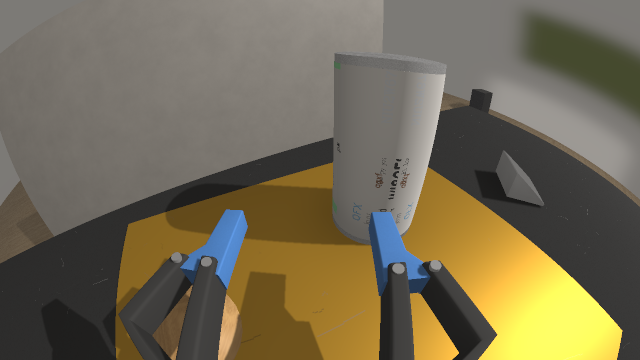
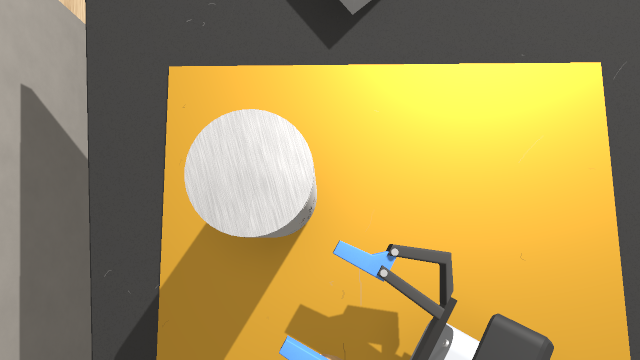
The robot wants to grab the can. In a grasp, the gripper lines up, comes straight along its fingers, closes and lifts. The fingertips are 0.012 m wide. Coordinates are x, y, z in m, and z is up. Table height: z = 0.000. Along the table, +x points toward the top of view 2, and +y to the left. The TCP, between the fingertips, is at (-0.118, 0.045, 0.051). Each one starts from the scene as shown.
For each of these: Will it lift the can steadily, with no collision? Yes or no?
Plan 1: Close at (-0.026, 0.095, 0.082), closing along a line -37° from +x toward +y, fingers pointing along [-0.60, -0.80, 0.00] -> No
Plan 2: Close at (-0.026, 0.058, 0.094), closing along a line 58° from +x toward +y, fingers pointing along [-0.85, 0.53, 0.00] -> No
